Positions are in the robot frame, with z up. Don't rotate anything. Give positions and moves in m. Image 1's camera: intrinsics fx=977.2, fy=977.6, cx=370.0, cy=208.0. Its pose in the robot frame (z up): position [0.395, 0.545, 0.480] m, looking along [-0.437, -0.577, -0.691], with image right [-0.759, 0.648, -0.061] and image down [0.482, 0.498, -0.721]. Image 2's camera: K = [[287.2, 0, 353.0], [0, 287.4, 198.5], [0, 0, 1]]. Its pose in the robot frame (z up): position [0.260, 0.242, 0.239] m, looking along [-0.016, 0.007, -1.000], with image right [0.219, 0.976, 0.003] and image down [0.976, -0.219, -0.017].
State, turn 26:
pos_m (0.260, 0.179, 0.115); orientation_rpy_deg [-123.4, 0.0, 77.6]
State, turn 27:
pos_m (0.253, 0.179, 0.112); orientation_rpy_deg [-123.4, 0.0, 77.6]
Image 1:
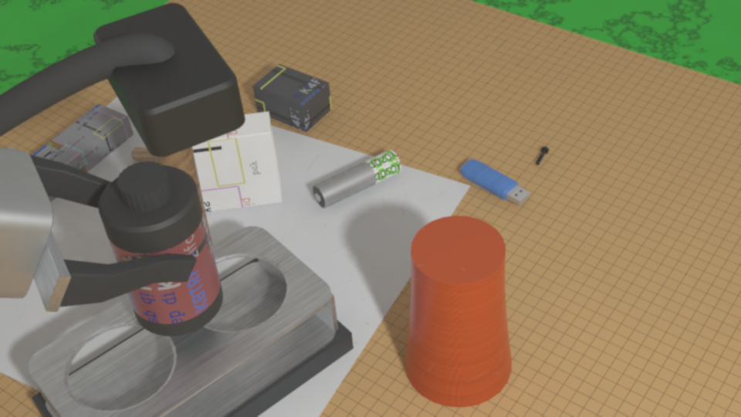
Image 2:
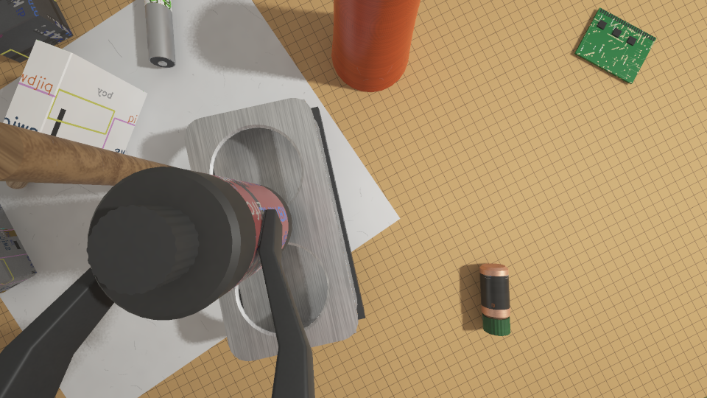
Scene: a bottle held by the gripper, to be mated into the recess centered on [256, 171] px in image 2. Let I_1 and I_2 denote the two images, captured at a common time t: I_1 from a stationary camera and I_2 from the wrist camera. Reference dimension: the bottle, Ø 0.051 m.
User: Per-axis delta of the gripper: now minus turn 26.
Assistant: (-0.007, 0.000, -0.003)

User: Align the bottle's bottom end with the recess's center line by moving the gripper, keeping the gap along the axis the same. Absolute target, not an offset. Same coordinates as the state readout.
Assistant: (0.219, 0.186, 0.112)
